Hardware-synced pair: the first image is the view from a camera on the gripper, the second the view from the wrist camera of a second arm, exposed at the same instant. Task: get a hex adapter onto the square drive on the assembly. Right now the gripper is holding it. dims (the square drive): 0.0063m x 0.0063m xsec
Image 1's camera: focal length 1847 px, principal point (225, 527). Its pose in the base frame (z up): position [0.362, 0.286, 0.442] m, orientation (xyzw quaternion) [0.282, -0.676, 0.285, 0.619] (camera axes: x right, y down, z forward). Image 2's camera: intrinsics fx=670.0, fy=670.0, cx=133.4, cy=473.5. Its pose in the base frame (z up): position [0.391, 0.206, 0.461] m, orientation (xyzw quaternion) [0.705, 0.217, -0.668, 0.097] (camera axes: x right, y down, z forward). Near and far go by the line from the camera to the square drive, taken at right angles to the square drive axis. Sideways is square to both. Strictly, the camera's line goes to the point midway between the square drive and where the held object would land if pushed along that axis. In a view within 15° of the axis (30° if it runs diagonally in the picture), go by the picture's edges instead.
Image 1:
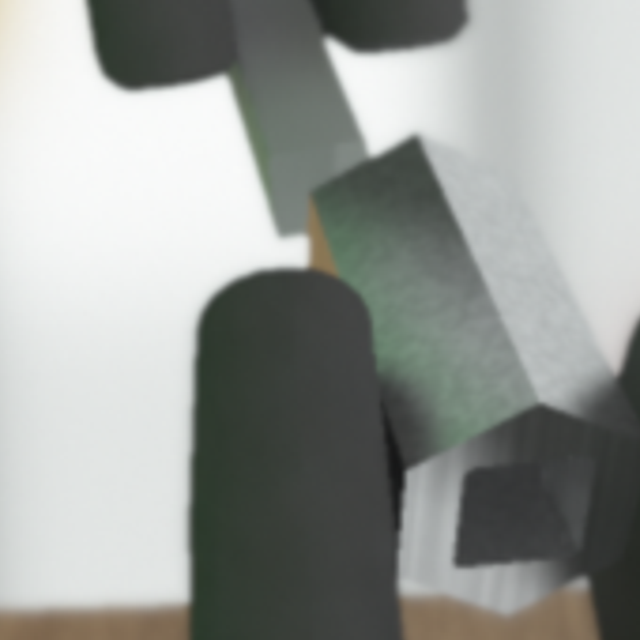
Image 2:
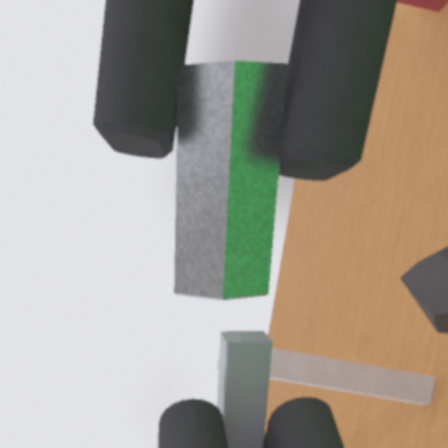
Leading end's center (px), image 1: (406, 232)
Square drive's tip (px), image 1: (321, 191)
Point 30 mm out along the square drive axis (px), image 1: (434, 502)
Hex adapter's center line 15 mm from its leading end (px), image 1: (468, 382)
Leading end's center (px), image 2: (219, 290)
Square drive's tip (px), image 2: (245, 336)
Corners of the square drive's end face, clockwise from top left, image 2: (219, 330), (263, 330), (273, 341), (226, 342)
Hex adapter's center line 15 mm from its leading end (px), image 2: (225, 168)
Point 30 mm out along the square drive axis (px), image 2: (262, 89)
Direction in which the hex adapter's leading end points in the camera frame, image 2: [0.01, 0.90, 0.44]
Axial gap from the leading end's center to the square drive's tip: 6.3 mm
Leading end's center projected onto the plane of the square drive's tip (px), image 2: (217, 337)
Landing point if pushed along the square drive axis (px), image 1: (383, 178)
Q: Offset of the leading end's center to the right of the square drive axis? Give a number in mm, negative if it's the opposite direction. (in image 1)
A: 3.9
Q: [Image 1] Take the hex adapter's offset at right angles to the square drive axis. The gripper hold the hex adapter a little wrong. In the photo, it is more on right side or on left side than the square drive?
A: Right side
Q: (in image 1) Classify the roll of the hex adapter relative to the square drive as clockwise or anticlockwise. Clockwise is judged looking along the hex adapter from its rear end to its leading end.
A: Clockwise
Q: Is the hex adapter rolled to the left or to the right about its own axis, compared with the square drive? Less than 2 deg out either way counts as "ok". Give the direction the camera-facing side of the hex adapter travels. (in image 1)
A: Right
